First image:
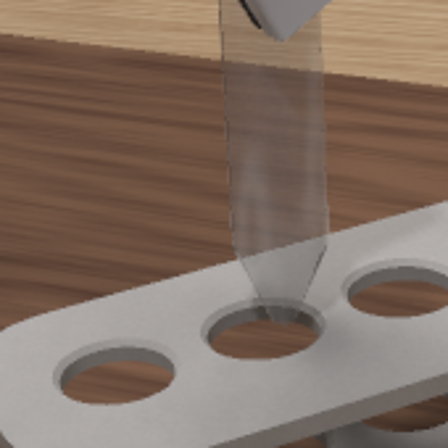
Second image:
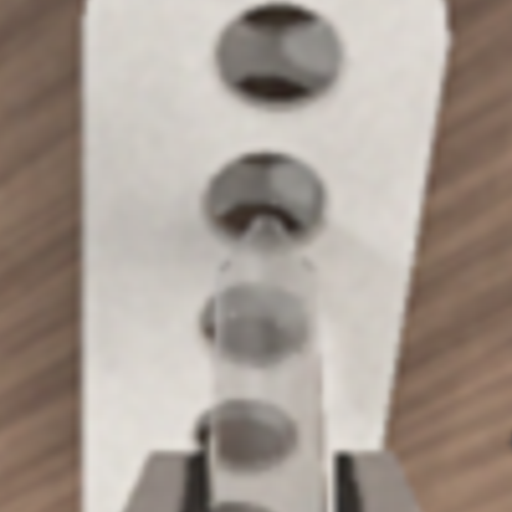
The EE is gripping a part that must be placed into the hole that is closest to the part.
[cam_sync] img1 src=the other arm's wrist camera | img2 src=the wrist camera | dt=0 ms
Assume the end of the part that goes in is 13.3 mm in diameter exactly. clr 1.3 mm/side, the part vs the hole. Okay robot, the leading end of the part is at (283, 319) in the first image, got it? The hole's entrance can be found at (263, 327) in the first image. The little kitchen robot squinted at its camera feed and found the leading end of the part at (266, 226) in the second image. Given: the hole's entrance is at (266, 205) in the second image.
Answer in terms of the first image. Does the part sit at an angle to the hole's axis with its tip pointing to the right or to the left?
left
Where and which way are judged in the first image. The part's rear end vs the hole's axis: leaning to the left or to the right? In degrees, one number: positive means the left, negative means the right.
-1.8
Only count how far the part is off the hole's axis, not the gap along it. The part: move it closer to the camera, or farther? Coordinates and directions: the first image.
Closer
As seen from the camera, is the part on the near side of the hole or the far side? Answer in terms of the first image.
far
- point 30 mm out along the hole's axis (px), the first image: (245, 131)
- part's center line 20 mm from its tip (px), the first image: (278, 189)
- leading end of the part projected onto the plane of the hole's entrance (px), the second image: (266, 225)
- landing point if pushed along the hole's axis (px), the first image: (284, 320)
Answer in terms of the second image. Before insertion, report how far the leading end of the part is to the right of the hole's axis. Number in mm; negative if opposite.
0.1
